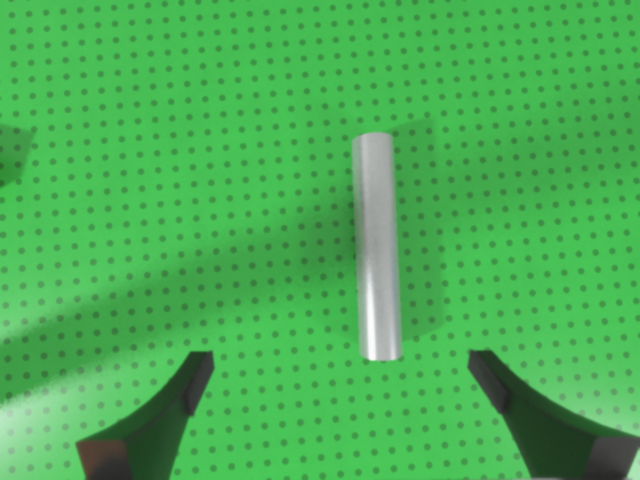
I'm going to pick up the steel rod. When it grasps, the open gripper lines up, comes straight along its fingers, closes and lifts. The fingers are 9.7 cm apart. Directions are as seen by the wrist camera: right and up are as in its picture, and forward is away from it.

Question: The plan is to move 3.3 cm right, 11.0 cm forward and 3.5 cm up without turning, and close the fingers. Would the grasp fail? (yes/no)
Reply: yes

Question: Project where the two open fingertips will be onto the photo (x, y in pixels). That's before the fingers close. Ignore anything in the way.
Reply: [309, 254] and [440, 254]
